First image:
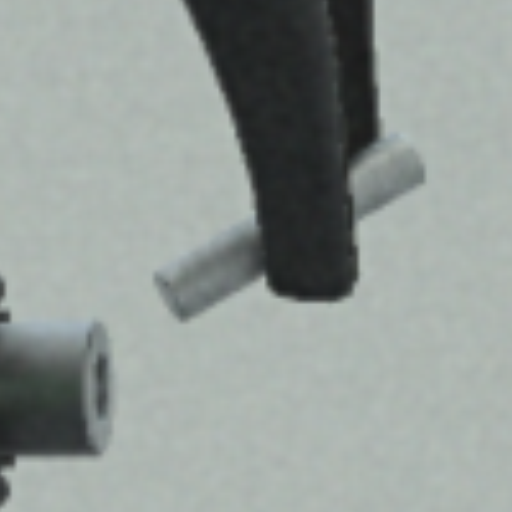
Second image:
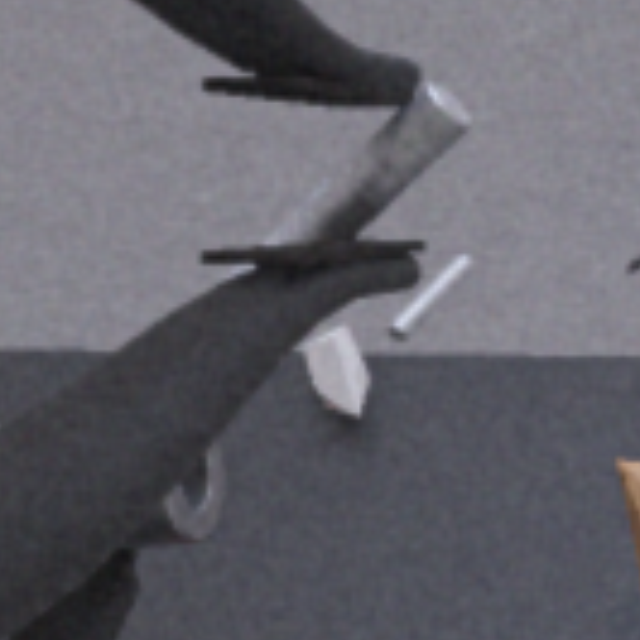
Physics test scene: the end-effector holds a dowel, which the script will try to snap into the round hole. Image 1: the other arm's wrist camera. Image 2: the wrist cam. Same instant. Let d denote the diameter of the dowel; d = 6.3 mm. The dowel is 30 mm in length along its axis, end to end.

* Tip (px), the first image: [167, 298]
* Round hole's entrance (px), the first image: [102, 388]
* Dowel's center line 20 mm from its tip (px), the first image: [328, 204]
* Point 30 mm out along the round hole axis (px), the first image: [417, 381]
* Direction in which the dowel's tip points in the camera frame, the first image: [-0.86, 0.50, -0.13]
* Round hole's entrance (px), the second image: [196, 474]
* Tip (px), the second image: [245, 301]
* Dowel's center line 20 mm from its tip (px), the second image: [379, 172]
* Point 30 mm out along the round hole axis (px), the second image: [484, 447]
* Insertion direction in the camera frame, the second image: [-0.95, 0.14, 0.26]
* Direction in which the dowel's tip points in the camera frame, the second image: [-0.71, 0.68, 0.19]
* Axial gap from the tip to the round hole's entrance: 4.0 mm
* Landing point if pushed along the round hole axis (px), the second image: [209, 306]
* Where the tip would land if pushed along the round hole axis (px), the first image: [129, 299]
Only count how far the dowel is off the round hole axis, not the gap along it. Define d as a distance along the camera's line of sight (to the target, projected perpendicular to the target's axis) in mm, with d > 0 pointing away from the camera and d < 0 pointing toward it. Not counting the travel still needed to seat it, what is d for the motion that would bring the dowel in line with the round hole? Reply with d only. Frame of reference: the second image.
-6.2
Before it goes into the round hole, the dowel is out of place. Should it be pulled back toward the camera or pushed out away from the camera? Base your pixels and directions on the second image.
Pulled back
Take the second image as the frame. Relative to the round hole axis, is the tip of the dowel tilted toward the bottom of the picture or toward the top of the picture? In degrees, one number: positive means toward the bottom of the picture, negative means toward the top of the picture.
34
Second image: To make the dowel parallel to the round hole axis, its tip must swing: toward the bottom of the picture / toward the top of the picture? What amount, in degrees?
Up, 34°
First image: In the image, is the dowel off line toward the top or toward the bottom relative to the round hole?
Toward the top
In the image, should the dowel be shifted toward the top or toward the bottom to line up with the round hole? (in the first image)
Toward the bottom
